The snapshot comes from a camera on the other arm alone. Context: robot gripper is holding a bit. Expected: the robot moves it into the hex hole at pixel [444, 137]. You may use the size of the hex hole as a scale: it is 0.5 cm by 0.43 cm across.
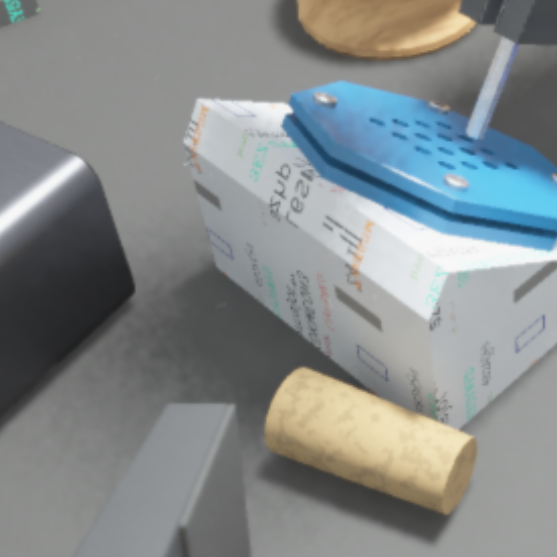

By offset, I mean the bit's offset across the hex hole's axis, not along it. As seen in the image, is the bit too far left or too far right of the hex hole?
Too far right
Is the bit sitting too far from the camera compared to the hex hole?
No
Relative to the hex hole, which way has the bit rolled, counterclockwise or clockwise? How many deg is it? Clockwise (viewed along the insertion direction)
Hard to tell from this view: somewhere between 37.0° clockwise and 14.0° counterclockwise. A closer look or another angle would help.
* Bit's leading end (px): (473, 136)
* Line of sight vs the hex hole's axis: 75.5°
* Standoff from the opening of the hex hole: 0.38 cm
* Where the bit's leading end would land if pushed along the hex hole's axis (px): (468, 150)
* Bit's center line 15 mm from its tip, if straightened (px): (495, 80)
